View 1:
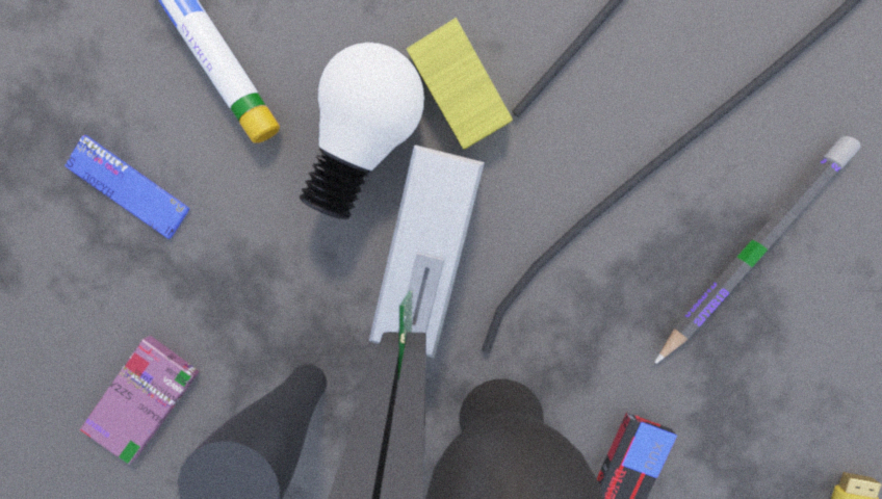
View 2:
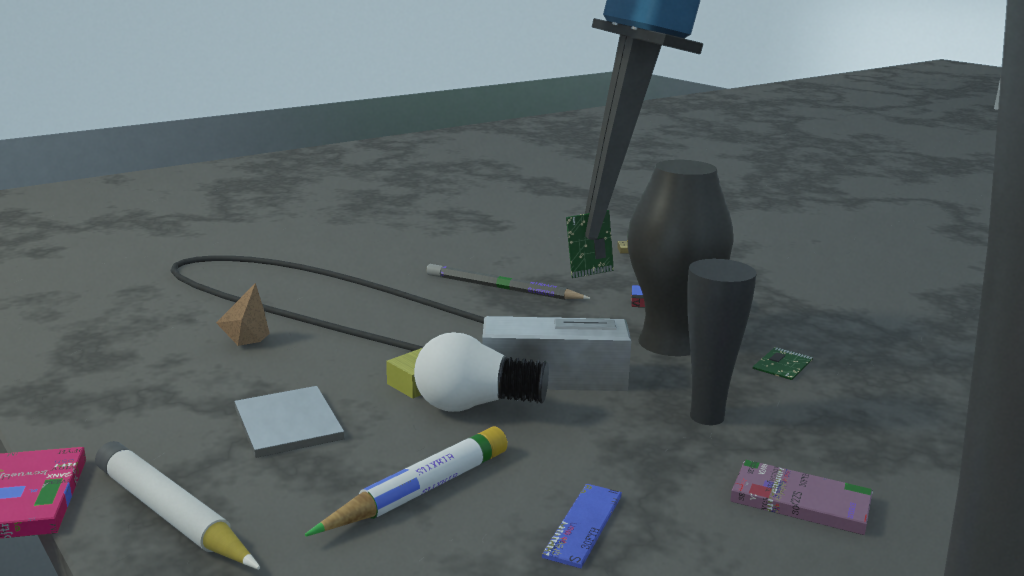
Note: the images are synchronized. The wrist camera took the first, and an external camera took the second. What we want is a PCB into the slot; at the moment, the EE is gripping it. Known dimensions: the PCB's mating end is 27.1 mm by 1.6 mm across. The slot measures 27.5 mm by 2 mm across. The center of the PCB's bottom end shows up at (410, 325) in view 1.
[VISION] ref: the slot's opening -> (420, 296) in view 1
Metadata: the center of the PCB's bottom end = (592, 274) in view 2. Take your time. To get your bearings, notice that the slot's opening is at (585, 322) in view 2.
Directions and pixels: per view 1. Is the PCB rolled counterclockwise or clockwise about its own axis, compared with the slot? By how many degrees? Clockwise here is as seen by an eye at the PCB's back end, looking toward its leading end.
13° counterclockwise
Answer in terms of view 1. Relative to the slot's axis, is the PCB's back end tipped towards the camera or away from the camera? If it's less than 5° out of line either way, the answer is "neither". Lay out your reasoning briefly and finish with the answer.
Leading end at (410, 325)
30 mm back along its center line: (403, 342)
If it were straight, that would be at (400, 353)
The difference has a component of 11.1 px towards the camera
At about 2.93 px/mm, that's 11.1 / 2.93 = 3.8 mm
Its back end leans asin(3.8 / 30) = 7° that way, so its leading end points away from the camera
Answer: towards
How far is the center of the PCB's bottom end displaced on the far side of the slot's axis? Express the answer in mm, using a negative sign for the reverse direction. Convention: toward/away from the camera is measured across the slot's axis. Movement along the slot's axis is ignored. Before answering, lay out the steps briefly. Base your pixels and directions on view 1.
View 1: leading end at (410, 325), slot at (420, 296)
View 2: leading end at (592, 274), slot at (585, 322)
Let g be the gap along the axis, d the offset away from view 1's camera, and s the offset to the right in view 1
s ≈ 0.2 mm
In view 1 it looks 11.7 mm out along the axis: 0.26 g + 0.96 d = 11.7
In view 2 it looks 30.2 mm out along the axis: 0.92 g - 0.01 d + 0.4 s = 30.2
Solving: g = 32.8 mm, d = 3.3 mm
Answer: 3.3
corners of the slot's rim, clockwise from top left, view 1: (425, 267), (429, 268), (415, 326), (411, 325)
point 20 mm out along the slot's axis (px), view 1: (416, 309)
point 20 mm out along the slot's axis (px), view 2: (586, 293)
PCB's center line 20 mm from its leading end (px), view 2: (590, 243)
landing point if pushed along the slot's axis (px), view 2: (590, 322)
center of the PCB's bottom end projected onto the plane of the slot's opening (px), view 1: (418, 303)
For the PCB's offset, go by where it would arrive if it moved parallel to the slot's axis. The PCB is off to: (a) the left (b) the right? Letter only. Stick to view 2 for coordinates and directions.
b
